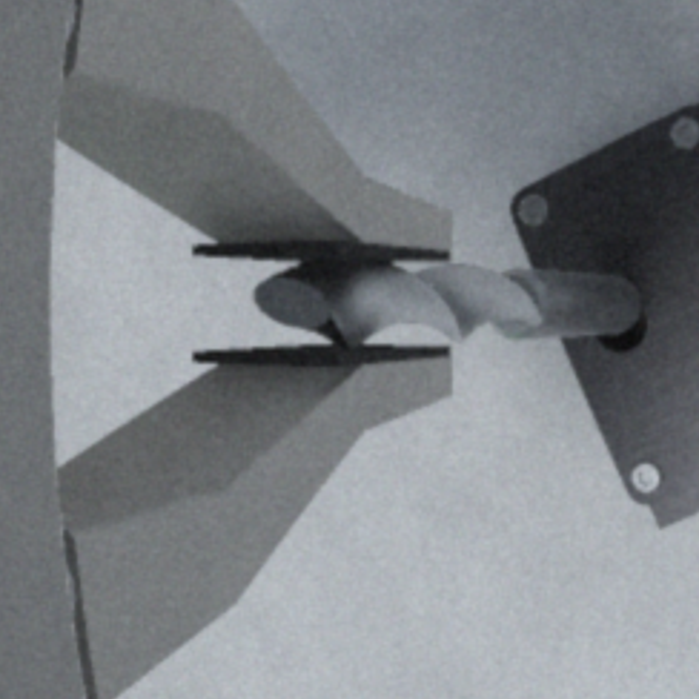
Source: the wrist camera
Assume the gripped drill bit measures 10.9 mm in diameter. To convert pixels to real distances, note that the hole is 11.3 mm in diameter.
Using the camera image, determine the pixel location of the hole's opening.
(620, 324)

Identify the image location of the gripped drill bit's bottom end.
(616, 304)

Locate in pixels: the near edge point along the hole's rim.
(647, 323)

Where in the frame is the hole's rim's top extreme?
(619, 295)

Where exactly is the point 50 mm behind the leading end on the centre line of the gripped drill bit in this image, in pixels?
(503, 304)

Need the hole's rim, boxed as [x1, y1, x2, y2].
[593, 295, 647, 353]

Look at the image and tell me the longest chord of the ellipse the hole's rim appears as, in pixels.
58 px

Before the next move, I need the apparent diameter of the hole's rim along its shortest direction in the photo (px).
54 px

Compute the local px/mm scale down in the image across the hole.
5.2

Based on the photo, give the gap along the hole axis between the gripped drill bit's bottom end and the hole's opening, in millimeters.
2.7 mm

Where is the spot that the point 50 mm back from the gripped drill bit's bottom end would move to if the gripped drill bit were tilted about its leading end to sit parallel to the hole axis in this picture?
(511, 304)

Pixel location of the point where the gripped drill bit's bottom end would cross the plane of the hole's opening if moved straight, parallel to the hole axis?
(620, 304)

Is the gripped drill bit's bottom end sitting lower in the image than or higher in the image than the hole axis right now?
Higher

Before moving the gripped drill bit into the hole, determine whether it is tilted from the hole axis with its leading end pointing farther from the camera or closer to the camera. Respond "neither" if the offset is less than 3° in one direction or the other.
neither

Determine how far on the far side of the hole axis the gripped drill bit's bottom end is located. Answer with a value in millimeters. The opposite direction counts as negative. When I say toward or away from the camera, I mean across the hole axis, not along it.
-0.2
